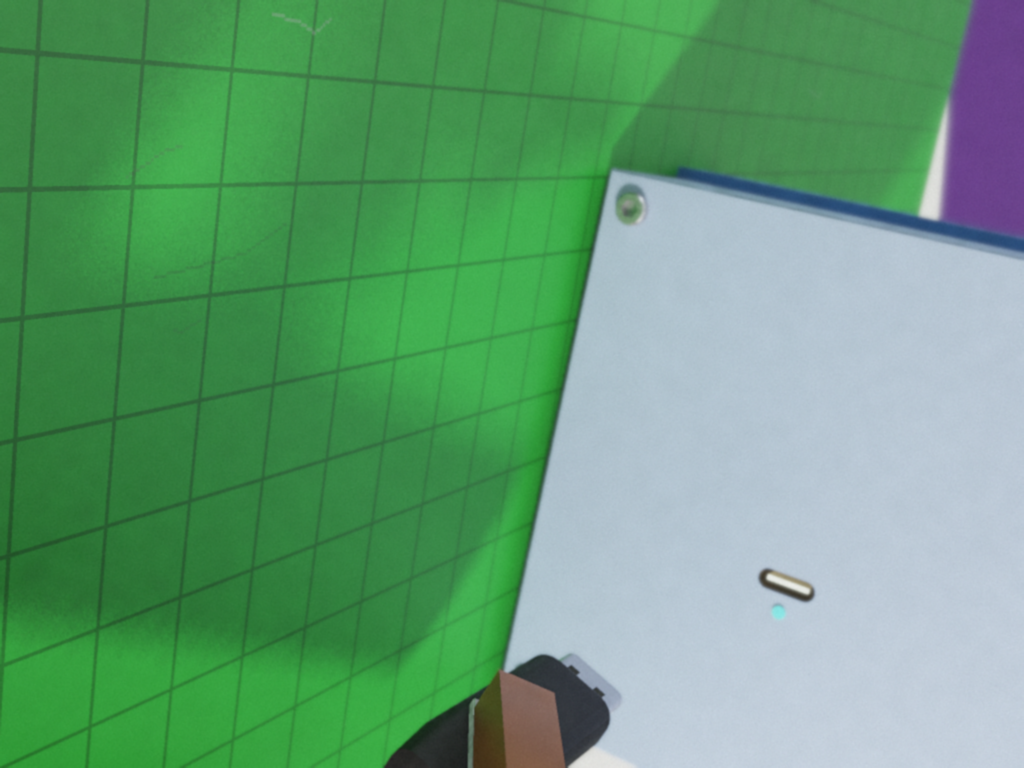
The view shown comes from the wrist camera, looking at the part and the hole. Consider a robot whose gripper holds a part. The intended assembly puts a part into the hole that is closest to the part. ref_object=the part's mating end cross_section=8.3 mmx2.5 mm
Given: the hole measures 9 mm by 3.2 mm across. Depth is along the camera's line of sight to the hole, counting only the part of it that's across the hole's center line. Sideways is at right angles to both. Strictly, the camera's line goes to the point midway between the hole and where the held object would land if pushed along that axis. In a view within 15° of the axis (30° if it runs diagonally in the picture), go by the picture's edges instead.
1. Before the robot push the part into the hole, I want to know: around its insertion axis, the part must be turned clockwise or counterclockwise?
Counterclockwise
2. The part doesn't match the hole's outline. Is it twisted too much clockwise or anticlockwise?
clockwise
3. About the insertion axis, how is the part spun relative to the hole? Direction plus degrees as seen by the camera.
CW 20.6°
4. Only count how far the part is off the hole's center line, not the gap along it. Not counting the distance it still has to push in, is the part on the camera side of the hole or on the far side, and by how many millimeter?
On the far side, 1.5 mm.
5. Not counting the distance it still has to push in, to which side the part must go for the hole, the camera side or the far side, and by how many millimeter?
To the camera side, 1.5 mm.
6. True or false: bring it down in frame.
True
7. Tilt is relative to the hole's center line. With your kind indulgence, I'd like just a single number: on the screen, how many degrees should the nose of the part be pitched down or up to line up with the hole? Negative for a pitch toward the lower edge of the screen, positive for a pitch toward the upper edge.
-2.3°
